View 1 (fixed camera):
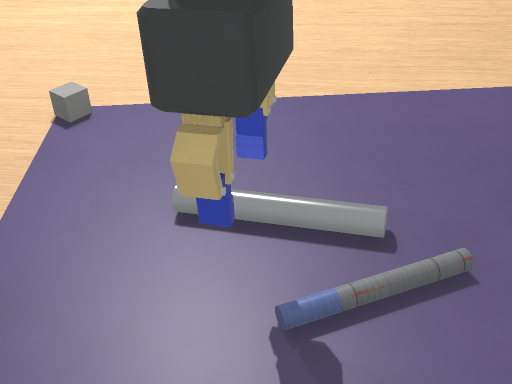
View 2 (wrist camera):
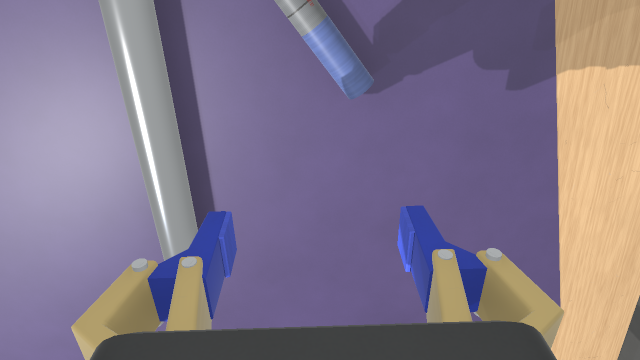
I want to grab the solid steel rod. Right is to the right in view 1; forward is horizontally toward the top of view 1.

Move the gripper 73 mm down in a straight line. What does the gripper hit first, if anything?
Nothing
